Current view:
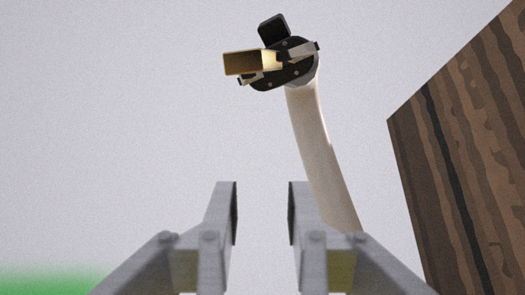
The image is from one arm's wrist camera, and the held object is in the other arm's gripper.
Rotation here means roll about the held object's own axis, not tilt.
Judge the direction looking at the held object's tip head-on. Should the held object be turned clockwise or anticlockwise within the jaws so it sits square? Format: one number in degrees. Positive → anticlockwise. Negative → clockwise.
17
